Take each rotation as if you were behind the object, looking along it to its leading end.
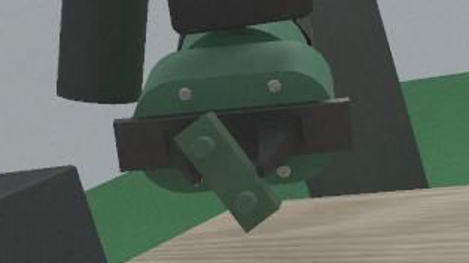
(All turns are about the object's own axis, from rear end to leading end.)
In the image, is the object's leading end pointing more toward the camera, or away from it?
Toward
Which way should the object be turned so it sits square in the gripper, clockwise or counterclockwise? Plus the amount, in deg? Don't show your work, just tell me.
Counterclockwise, 31.6°
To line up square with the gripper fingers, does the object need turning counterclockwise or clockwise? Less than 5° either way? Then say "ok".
Counterclockwise
